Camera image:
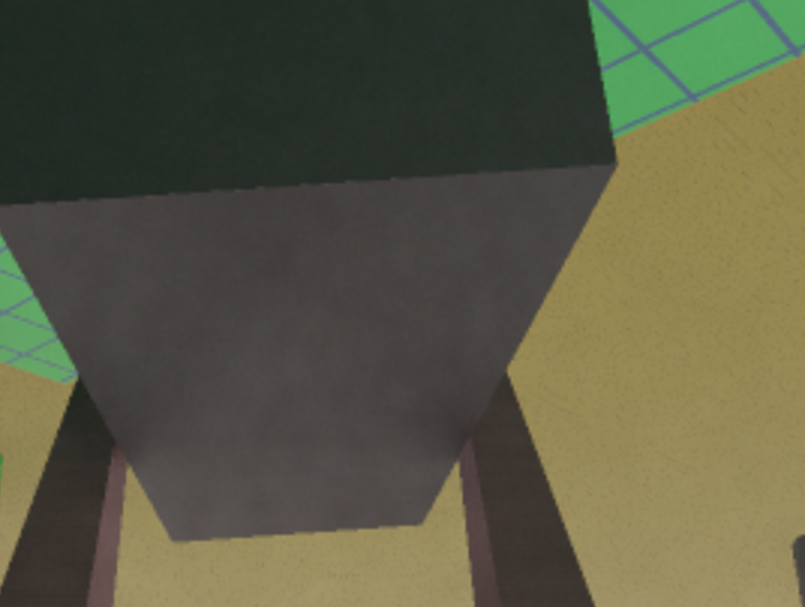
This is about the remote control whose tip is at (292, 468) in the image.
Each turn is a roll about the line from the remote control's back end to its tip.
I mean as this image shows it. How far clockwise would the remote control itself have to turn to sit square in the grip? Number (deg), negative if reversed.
4.0
